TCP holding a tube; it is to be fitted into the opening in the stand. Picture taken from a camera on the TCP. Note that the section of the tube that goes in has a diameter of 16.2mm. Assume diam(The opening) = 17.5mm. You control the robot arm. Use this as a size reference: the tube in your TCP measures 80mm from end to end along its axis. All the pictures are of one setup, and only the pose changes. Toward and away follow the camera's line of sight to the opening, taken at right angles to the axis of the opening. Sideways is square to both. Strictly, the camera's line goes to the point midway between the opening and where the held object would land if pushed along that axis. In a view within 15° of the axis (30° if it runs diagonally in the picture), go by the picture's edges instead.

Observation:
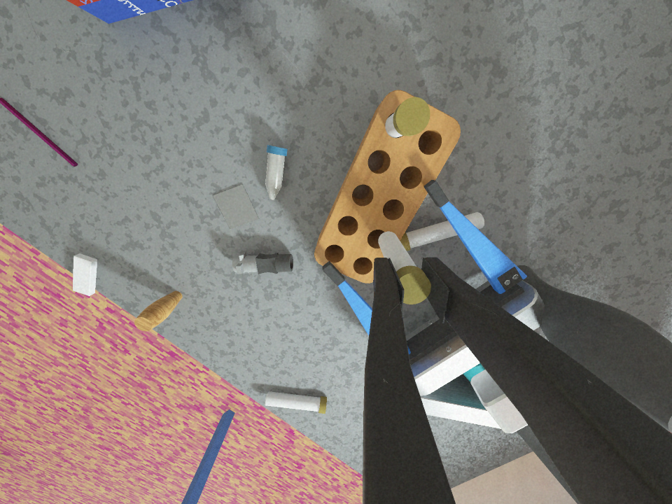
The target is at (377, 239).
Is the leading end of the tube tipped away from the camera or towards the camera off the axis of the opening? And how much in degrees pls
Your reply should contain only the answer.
0 deg
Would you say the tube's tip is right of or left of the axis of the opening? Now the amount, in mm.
Right, 7.5 mm

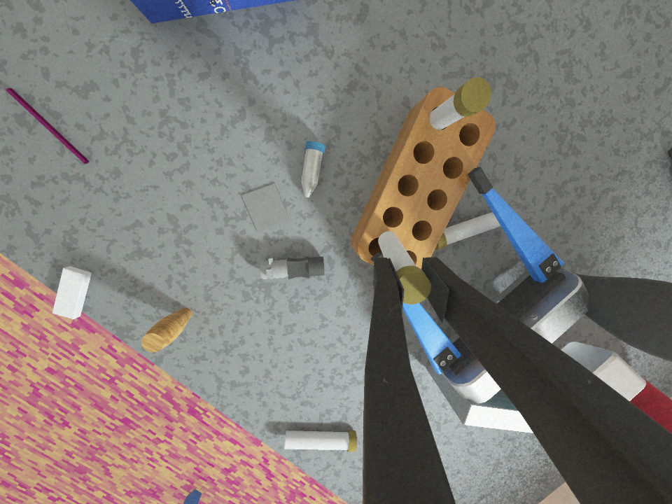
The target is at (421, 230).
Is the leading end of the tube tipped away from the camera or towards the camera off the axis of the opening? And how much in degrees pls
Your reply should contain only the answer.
Away, 3 deg
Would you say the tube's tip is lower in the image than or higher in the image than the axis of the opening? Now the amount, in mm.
Lower, 18.1 mm
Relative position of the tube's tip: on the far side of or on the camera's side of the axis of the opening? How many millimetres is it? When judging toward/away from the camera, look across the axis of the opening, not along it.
Camera's side, 25.7 mm

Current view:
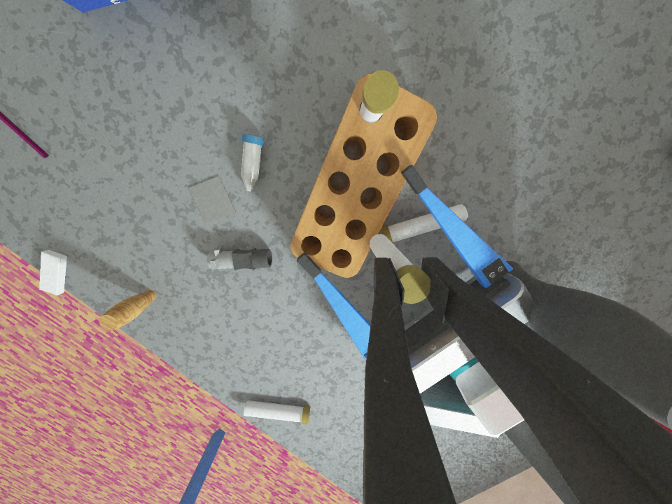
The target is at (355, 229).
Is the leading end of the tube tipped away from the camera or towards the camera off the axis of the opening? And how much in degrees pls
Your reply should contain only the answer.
Towards, 3 deg
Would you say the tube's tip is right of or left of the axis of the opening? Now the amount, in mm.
Right, 13.8 mm
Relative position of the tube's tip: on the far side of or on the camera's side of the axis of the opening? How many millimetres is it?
Far side, 17.6 mm

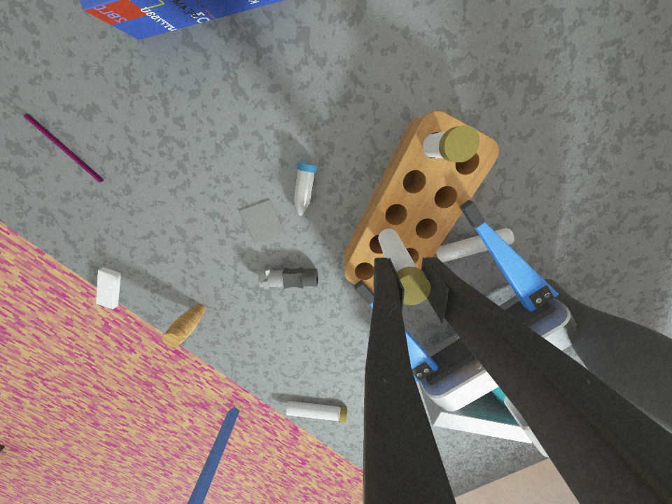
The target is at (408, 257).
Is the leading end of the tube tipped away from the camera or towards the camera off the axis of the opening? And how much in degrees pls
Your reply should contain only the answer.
Towards, 1 deg
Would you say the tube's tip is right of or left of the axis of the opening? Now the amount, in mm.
Left, 6.9 mm
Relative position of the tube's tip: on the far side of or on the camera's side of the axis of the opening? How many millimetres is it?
Camera's side, 25.7 mm

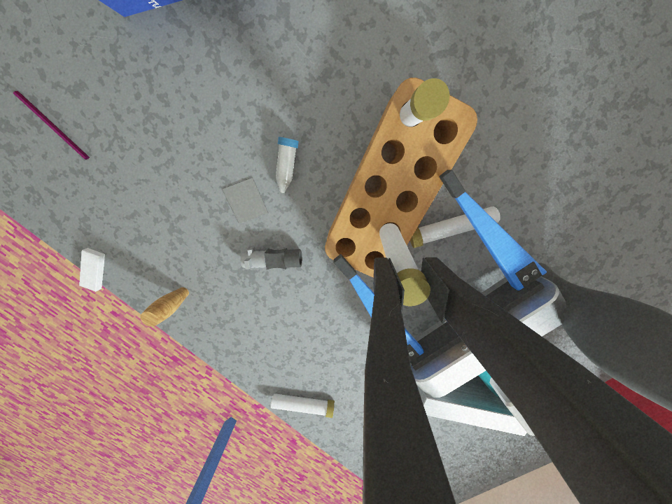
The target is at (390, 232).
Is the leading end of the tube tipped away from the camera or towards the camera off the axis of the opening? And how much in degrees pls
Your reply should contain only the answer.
Towards, 7 deg
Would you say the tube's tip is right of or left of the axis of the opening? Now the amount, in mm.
Left, 0.7 mm
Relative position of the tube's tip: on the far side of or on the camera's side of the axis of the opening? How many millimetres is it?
Camera's side, 2.1 mm

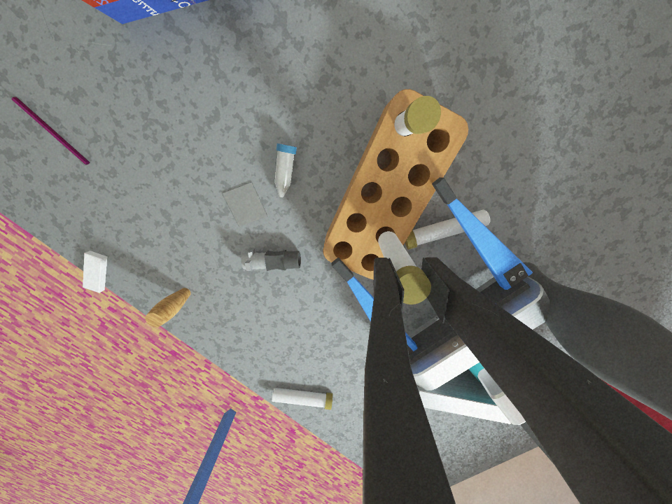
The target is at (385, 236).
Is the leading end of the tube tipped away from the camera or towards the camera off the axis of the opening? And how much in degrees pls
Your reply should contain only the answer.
0 deg
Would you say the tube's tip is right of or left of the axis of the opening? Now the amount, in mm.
0.0 mm
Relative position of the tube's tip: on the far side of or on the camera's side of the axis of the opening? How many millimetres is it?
0.0 mm

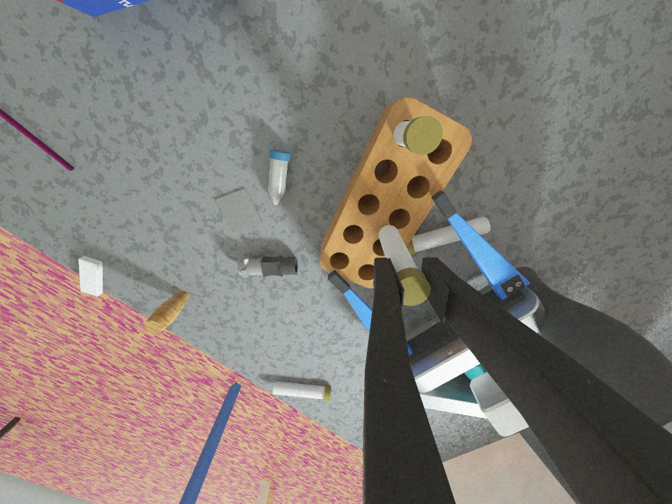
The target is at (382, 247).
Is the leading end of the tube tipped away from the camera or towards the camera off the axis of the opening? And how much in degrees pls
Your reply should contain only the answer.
0 deg
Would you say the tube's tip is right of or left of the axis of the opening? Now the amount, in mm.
Right, 8.1 mm
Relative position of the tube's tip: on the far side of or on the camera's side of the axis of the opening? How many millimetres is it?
Camera's side, 11.6 mm

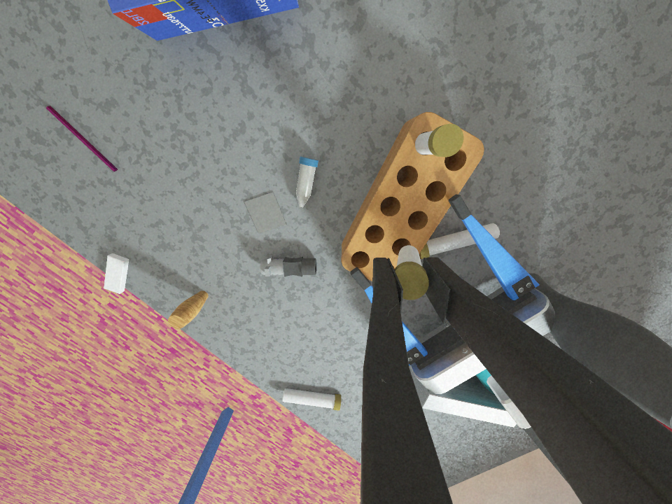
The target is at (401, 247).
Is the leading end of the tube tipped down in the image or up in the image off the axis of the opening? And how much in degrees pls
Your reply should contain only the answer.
Down, 11 deg
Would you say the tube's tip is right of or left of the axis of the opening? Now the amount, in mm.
Right, 0.9 mm
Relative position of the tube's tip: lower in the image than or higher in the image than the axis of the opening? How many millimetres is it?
Higher, 1.8 mm
